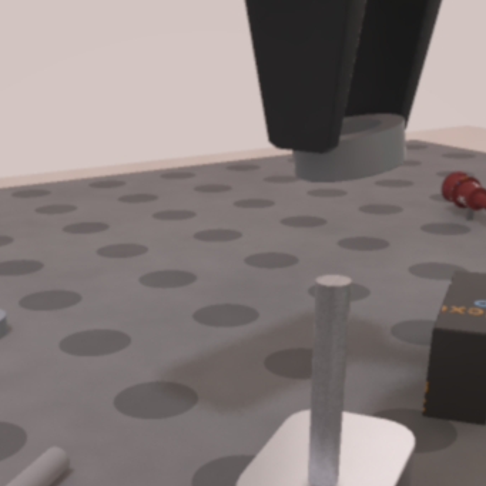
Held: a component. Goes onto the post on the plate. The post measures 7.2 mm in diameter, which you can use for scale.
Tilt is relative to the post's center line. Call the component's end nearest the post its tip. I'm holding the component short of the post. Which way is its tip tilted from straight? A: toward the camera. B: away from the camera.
B
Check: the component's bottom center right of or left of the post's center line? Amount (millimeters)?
right, 1.9 mm
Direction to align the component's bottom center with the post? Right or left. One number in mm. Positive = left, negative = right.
+1.9
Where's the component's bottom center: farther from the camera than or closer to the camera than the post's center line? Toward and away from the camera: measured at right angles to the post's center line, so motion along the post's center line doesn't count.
farther
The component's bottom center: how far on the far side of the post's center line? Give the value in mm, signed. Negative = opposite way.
+3.8
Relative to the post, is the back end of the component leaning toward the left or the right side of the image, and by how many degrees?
Toward the left side, 8 degrees
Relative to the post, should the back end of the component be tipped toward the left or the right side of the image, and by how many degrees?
Toward the right side, 8 degrees
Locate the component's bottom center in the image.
[349, 167]
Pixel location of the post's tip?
[333, 280]
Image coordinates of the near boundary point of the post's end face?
[333, 286]
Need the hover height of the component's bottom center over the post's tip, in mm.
21.5 mm
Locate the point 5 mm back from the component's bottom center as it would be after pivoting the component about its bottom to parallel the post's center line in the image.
[351, 139]
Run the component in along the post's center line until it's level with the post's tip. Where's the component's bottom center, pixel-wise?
[343, 274]
